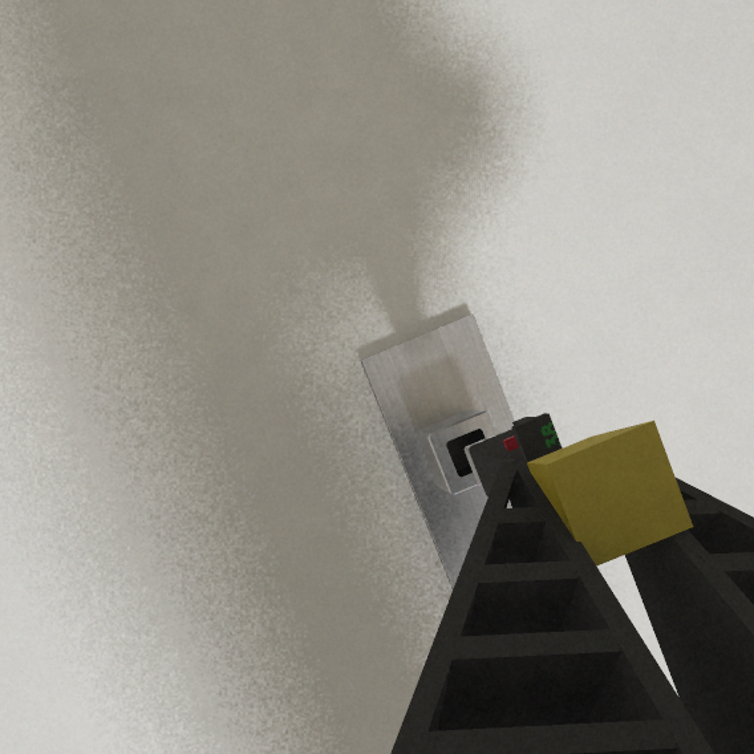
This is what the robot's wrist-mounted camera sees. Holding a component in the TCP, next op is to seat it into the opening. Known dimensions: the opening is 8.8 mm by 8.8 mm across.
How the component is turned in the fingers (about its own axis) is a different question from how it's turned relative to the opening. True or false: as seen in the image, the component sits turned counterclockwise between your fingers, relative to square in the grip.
True
